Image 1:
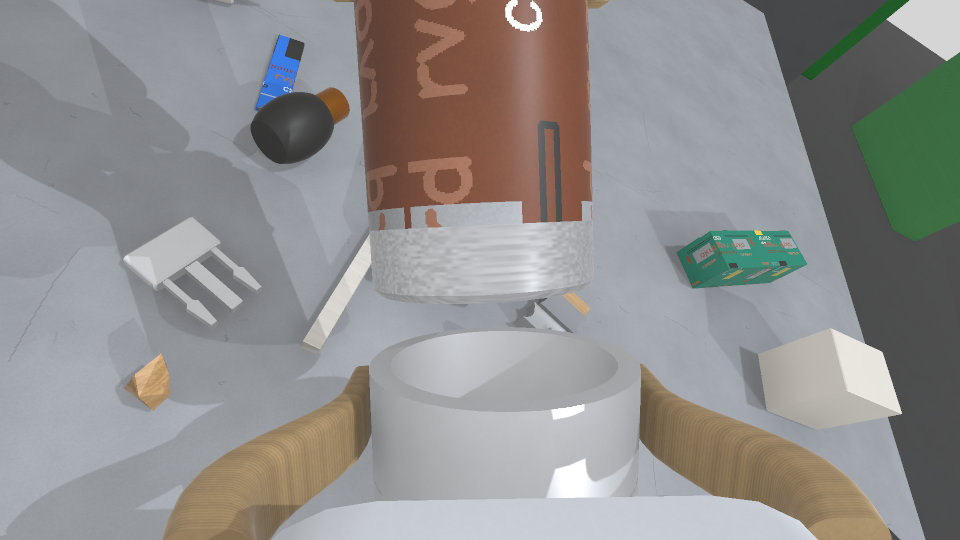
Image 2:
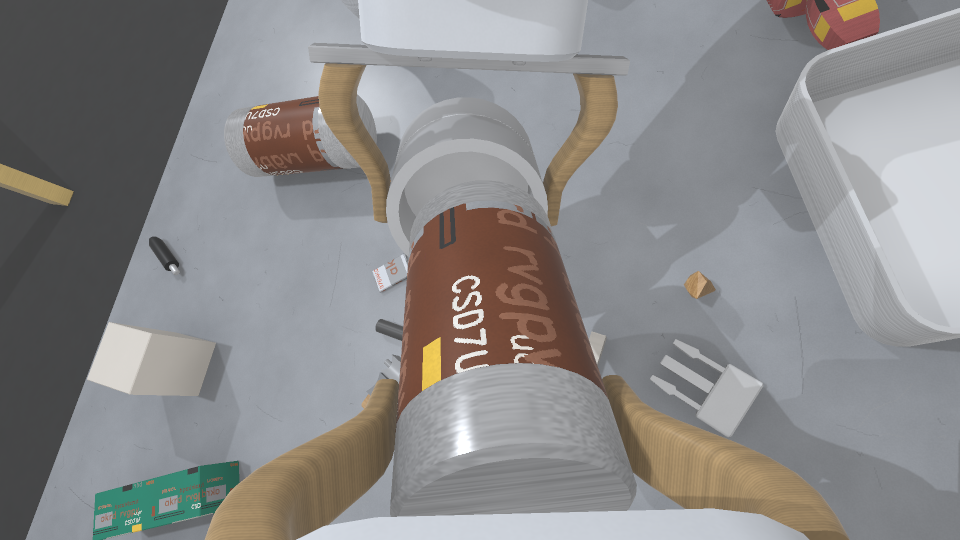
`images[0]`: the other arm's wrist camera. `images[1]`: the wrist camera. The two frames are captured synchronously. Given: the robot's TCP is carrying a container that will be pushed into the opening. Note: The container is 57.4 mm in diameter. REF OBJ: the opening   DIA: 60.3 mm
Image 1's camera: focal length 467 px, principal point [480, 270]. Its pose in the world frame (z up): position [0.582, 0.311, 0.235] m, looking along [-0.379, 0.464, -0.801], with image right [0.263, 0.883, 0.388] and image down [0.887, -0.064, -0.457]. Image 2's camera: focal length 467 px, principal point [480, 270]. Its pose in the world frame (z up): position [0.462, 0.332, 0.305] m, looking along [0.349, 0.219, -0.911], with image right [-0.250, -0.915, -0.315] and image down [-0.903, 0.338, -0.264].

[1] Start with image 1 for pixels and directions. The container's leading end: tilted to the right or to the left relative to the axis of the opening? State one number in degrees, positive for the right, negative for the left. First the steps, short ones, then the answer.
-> Leading end at [483, 287]
50 mm back along its center line: [474, 94]
If it were straight, that would be at [481, 92]
The difference has a component of 6.7 px to the left
At about 3.91 px/mm, that's 6.7 / 3.91 = 1.7 mm
Its tail end leans asin(1.7 / 50) = 2° that way, so its leading end points to the right
Final answer: 2
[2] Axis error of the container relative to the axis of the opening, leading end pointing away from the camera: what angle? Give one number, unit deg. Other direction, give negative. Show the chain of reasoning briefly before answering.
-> Leading end at [483, 287]
50 mm back along its center line: [474, 94]
If it were straight, that would be at [481, 92]
The difference has a component of 1.2 px further from the camera
At about 1.03 px/mm, that's 1.2 / 1.03 = 1.2 mm
Its tail end leans asin(1.2 / 50) = 1° that way, so its leading end points nearer to the camera
Final answer: -1
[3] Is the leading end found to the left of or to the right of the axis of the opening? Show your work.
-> Leading end at [483, 287], opening at [502, 357]
Gap along the axis ≈ 19.5 mm
Pushed straight in, it lands at [484, 358]
Its miss has a component of 18.5 px to the left
Scale that way ≈ 3.68 px/mm
Offset = 18.5 / 3.68 = 5.0 mm
Final answer: Left
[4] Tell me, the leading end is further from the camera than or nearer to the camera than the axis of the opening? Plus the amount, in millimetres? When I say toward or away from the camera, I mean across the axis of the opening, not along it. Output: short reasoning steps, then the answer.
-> Image 1: leading end at [483, 287], opening at [502, 357]
Image 2: leading end at [480, 240], opening at [467, 215]
Let g be the gap along the axis, d the offset away from image 1's camera, and s the offset to the right in image 1
s ≈ -5.0 mm
In image 1 it looks 18.4 mm out along the axis: 0.96 g + 0.3 d + 0.01 s = 18.4
In image 2 it looks 10.2 mm out along the axis: 0.52 g + 0.85 d - 0.1 s = 10.2
Solving: g = 19.4 mm, d = -0.4 mm
Final answer: Nearer, 0.4 mm
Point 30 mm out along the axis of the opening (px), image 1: [502, 247]
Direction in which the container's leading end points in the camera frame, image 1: [0.05, 0.99, 0.09]
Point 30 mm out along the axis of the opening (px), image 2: [469, 256]
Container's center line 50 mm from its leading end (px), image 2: [492, 330]
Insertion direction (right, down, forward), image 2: [-0.04, -0.62, 0.79]
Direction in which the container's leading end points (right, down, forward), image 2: [-0.07, -0.64, 0.77]
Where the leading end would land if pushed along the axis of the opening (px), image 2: [478, 215]
